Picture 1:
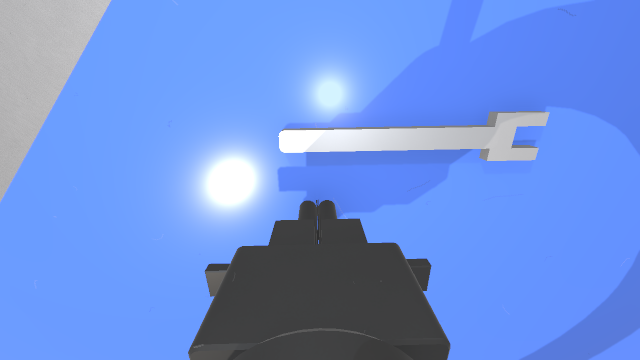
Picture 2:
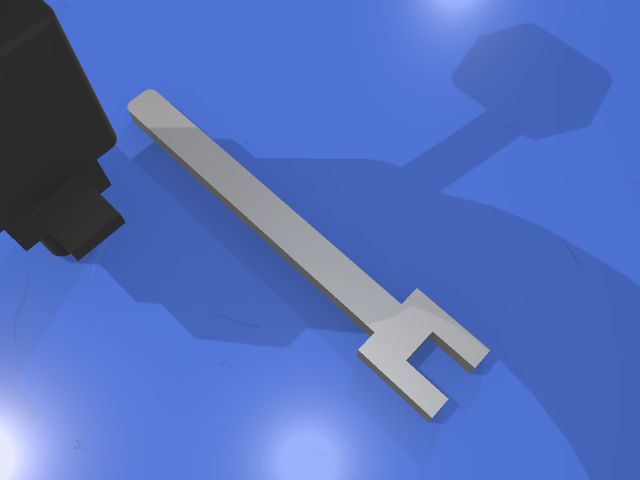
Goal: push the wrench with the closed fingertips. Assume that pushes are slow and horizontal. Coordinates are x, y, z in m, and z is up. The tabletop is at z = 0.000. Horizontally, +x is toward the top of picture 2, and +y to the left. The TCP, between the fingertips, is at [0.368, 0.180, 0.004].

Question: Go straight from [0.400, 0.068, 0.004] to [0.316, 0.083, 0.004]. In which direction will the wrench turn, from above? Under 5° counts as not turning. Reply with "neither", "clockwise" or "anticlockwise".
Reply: clockwise
